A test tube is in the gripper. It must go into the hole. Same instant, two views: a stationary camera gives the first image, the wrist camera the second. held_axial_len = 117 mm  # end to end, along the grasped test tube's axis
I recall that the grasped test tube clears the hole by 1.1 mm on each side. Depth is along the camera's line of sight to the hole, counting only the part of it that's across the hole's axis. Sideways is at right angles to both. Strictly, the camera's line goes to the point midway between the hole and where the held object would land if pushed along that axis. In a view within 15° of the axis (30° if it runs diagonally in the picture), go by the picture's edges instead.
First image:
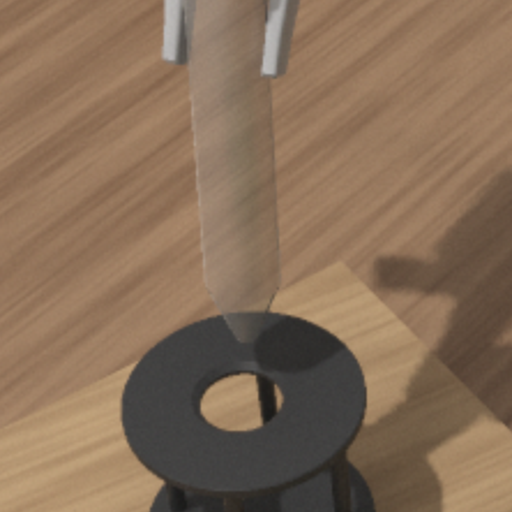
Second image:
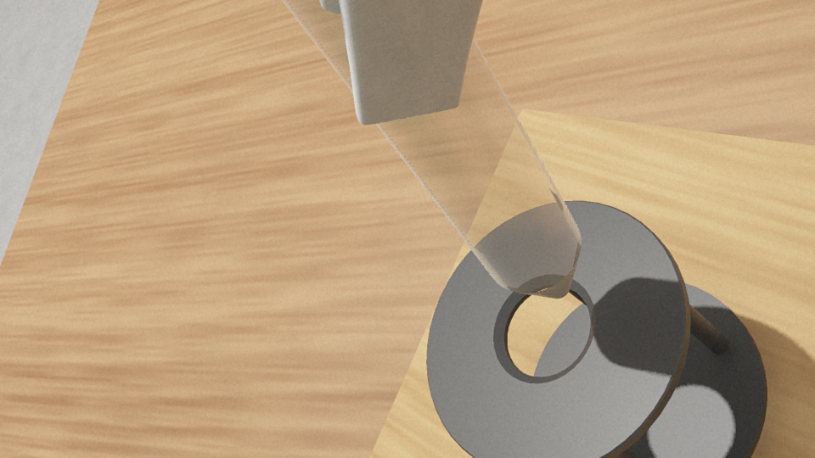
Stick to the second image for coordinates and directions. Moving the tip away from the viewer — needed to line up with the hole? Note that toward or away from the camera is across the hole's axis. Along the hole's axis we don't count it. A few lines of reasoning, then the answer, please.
The second image: tip at [558, 288], hole at [542, 327]
The first image: tip at [246, 338], hole at [240, 396]
Let g be the gap along the axis, d the offset away from the second image's camera, and s the offset downward in the second image
s ≈ -9.0 mm
In the second image it looks 1.8 mm out along the axis: 0.57 g + 0.82 d + 0.03 s = 1.8
In the first image it looks 15.1 mm out along the axis: 0.69 g - 0.13 d - 0.72 s = 15.1
Solving: g = 11.5 mm, d = -5.4 mm
Final answer: Yes
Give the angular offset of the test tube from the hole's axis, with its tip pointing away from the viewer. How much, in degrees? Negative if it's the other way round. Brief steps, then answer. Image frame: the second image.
Tip at [558, 288]
50 mm back along its center line: [474, 159]
If it were straight, that would be at [425, 188]
The difference has a component of 19.1 px toward the viewer
At about 4.11 px/mm, that's 19.1 / 4.11 = 4.6 mm
Its rear end leans asin(4.6 / 50) = 5° that way, so its tip points away from the viewer
Final answer: 5
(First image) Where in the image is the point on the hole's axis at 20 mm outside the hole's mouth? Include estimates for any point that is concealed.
[233, 344]
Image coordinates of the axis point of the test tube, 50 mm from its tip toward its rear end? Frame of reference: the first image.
[236, 173]
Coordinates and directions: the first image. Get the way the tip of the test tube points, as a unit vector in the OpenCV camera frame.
[-0.03, 0.82, 0.57]
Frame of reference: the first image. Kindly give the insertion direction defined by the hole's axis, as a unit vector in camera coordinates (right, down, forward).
[-0.01, 0.69, 0.72]
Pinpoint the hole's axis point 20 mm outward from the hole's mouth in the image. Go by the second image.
[497, 297]
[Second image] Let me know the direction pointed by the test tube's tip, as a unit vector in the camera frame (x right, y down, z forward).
[0.41, 0.49, 0.76]
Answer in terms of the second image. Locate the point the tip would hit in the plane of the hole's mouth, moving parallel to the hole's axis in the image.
[582, 306]
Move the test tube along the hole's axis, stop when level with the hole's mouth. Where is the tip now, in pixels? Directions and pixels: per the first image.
[250, 368]
